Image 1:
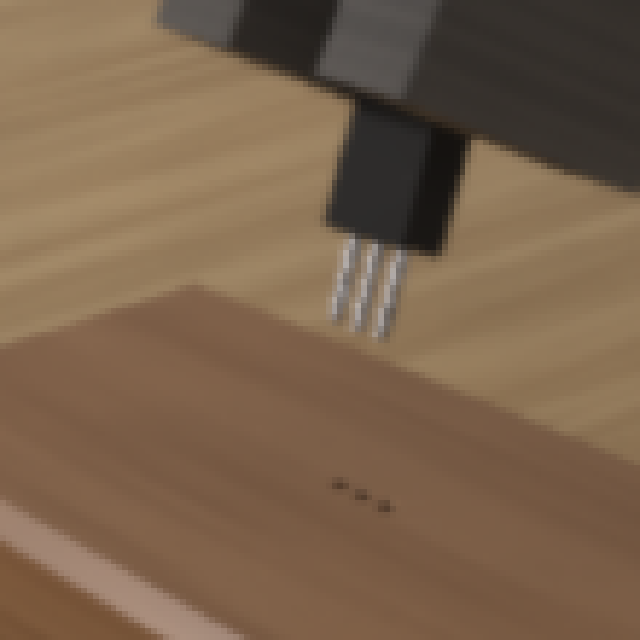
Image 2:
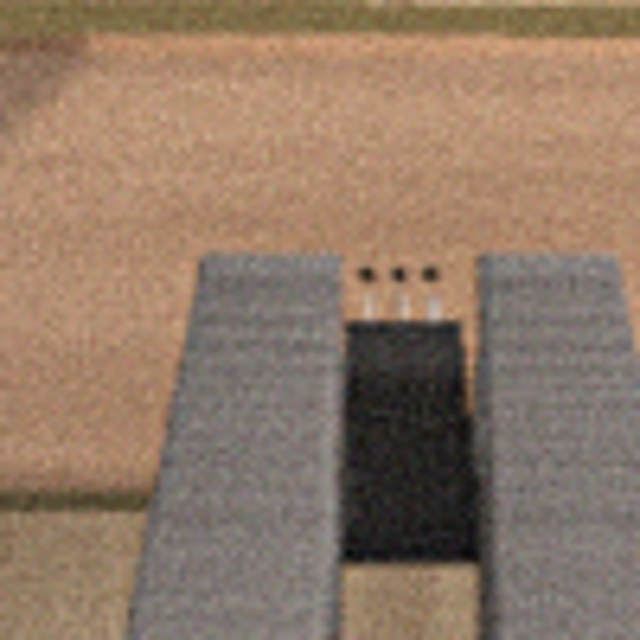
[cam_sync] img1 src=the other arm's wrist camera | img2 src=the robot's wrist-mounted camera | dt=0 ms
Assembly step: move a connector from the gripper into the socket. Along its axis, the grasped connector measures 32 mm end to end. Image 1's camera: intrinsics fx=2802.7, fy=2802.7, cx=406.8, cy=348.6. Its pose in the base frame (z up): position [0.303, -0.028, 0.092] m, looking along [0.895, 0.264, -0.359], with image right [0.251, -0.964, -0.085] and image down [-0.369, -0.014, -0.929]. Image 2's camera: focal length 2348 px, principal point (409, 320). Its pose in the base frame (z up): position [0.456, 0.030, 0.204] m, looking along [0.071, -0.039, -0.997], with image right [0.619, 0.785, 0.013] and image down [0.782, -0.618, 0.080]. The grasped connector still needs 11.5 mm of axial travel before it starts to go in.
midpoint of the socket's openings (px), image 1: (363, 495)
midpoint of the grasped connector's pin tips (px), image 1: (358, 330)
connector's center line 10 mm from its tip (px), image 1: (396, 182)
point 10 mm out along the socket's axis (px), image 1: (349, 356)
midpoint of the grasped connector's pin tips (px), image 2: (401, 298)
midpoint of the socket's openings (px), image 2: (398, 275)
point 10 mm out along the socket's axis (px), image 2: (400, 283)
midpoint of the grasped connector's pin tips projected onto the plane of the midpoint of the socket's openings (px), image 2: (399, 288)
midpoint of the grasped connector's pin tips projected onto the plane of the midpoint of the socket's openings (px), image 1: (374, 490)

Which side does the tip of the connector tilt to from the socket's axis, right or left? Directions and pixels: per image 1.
left

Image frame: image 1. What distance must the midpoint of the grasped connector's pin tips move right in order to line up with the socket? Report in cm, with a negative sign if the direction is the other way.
-0.1

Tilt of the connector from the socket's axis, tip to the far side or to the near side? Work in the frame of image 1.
near side

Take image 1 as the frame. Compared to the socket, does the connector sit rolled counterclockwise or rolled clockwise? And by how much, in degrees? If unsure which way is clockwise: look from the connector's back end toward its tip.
0°

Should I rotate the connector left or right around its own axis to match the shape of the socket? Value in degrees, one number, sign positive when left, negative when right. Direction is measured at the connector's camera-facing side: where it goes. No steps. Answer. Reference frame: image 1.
0

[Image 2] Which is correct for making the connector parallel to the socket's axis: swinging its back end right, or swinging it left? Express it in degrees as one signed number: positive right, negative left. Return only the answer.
-1
